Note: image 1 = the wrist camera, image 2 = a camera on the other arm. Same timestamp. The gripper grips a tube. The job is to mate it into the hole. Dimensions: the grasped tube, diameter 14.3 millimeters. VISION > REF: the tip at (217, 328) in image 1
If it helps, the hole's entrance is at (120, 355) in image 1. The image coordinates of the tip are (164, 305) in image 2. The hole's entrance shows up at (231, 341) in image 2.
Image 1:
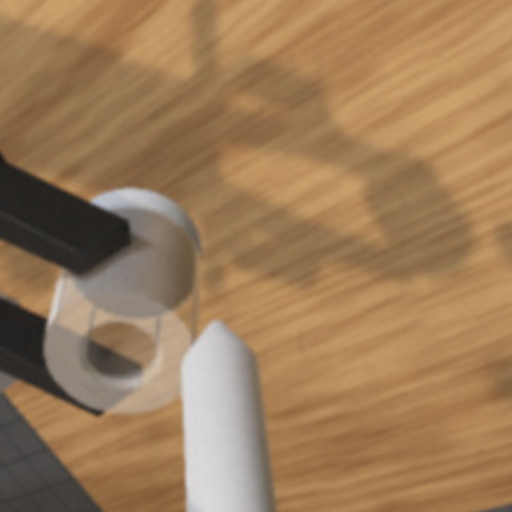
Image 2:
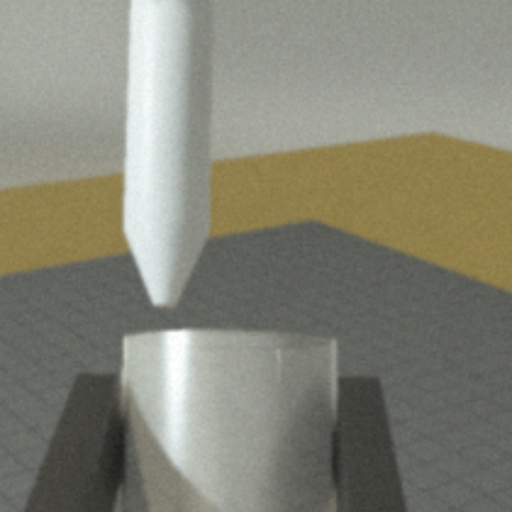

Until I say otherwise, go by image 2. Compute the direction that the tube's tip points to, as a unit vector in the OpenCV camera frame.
[-0.01, 0.99, -0.16]

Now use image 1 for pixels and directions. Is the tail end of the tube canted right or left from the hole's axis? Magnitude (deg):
Right, 4°

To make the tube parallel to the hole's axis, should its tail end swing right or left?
Left

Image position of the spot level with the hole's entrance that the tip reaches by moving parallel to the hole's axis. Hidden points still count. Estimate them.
(218, 306)

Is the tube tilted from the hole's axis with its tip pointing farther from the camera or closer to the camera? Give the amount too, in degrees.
Farther, 1°

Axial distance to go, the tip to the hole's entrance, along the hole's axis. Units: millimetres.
8 mm

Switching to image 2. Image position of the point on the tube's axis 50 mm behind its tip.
(172, 22)

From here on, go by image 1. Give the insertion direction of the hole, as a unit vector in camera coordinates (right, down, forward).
[-0.02, -0.69, 0.73]

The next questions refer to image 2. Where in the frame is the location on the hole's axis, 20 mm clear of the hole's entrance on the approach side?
(233, 208)

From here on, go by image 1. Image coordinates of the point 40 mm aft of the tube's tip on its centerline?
(228, 465)

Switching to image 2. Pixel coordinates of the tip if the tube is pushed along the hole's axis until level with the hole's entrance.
(163, 351)

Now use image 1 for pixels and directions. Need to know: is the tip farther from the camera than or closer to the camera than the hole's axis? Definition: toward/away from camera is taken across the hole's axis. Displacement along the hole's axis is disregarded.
Closer

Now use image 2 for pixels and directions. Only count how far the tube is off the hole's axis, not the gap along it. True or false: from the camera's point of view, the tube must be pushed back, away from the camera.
False

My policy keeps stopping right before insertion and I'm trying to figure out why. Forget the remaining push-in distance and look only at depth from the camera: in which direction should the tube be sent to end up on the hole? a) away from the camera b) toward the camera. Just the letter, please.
b
